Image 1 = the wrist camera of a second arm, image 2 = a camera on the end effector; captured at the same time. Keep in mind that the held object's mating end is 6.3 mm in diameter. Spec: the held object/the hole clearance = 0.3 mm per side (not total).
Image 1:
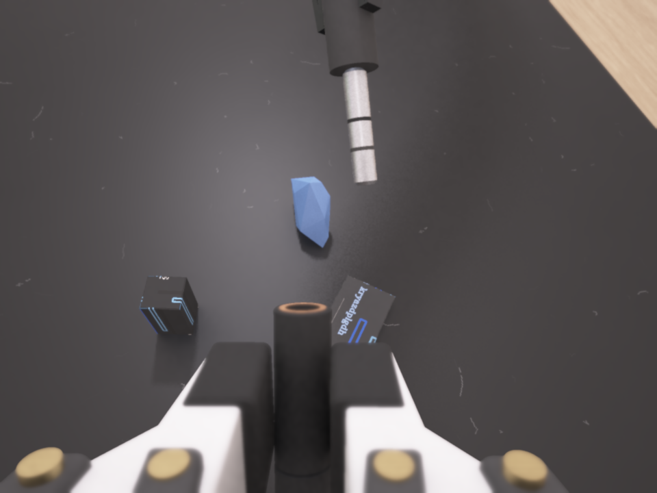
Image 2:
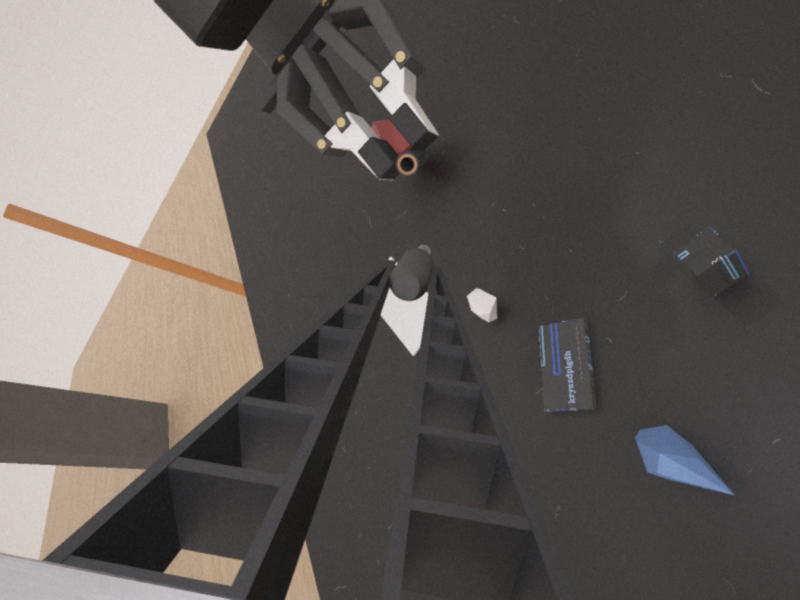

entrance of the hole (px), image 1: (302, 307)
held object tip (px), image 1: (365, 184)
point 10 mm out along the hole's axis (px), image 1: (302, 257)
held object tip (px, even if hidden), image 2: (423, 251)
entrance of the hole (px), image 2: (407, 164)
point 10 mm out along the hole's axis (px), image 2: (403, 167)
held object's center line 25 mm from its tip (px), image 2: (418, 262)
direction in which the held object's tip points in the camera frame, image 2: [0.13, -0.27, 0.95]
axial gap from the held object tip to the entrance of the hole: 27 mm
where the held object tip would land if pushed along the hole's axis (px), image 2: (430, 235)
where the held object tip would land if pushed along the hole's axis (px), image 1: (365, 283)

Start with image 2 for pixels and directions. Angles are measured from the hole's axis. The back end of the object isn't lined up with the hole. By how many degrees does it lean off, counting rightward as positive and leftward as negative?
+2°

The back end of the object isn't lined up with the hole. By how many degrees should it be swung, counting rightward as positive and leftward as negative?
-2°

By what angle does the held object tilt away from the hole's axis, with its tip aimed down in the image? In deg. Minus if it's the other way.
8

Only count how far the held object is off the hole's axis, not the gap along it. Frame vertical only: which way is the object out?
Toward the bottom

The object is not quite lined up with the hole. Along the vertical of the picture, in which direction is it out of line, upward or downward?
Downward
